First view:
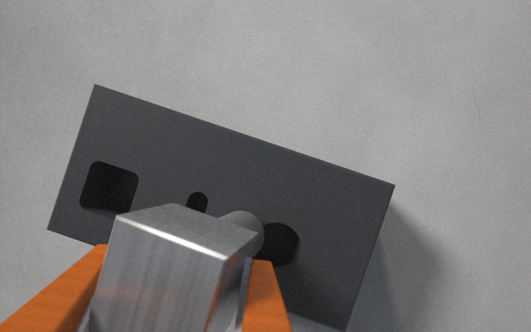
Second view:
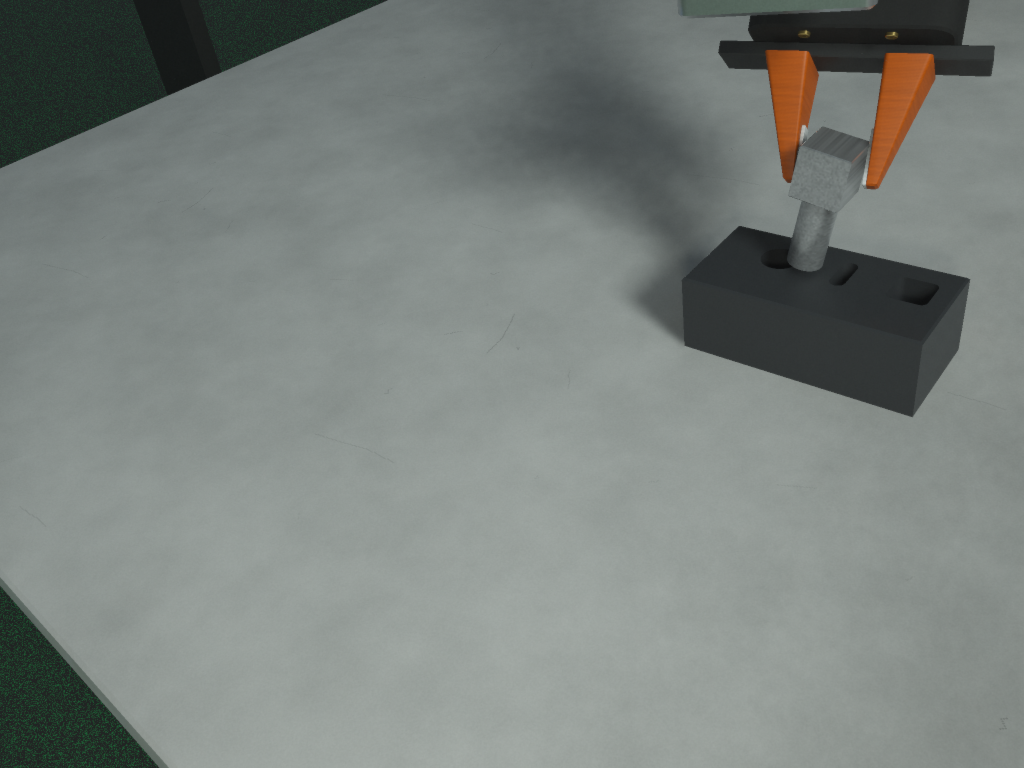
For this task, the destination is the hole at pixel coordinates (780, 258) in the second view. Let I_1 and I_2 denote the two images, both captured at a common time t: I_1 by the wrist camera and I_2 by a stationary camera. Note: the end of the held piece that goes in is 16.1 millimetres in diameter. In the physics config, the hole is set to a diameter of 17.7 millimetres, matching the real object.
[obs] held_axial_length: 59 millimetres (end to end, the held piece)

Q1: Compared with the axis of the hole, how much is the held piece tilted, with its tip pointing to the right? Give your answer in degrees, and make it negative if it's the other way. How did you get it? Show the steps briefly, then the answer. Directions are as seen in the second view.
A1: Tip at (804, 261)
50 mm back along its center line: (831, 162)
If it were straight, that would be at (809, 159)
The difference has a component of 22.1 px to the right
At about 2.48 px/mm, that's 22.1 / 2.48 = 8.9 mm
Its tail end leans asin(8.9 / 50) = 10° that way, so its tip points to the left
So: -10

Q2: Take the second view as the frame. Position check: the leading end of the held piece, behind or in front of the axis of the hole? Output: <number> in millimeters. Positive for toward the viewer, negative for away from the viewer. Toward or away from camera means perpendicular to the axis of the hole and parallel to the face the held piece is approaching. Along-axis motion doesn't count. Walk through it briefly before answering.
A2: The second view: tip at (804, 261), hole at (780, 258)
The first view: tip at (241, 234), hole at (275, 248)
Let g be the gap along the axis, d the offset away from the second view's camera, and s the offset to the right in the second view
s ≈ 11.0 mm
In the second view it looks -1.1 mm out along the axis: 0.85 g + 0.52 d - 0.01 s = -1.1
In the first view it looks -4.6 mm out along the axis: 0.23 g + 0.97 d + 0.09 s = -4.6
Solving: g = 2.8 mm, d = -6.4 mm
So: 6.4

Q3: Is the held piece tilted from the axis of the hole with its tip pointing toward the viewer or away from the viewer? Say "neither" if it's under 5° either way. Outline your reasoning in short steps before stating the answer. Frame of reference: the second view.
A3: Tip at (804, 261)
50 mm back along its center line: (831, 162)
If it were straight, that would be at (809, 159)
The difference has a component of 1.5 px toward the viewer
At about 1.08 px/mm, that's 1.5 / 1.08 = 1.4 mm
Its tail end leans asin(1.4 / 50) = 2° that way, so its tip points away from the viewer
So: neither

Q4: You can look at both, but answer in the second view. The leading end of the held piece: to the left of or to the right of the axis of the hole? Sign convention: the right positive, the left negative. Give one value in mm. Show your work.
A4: Tip at (804, 261), hole at (780, 258)
Gap along the axis ≈ 2.8 mm
Pushed straight in, it lands at (804, 266)
Its miss has a component of 24.8 px to the right
Scale that way ≈ 2.26 px/mm
Offset = 24.8 / 2.26 = 11.0 mm
So: 11.0
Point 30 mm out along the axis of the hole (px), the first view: (275, 275)
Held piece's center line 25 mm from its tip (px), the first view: (216, 251)
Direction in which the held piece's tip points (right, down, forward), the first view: [0.20, 0.00, 0.98]
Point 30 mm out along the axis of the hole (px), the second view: (781, 200)
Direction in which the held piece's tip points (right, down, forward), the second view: [-0.03, 0.75, 0.67]
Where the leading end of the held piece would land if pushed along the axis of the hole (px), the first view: (241, 232)

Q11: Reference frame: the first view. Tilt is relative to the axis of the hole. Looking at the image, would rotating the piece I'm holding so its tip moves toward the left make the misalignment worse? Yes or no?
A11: No
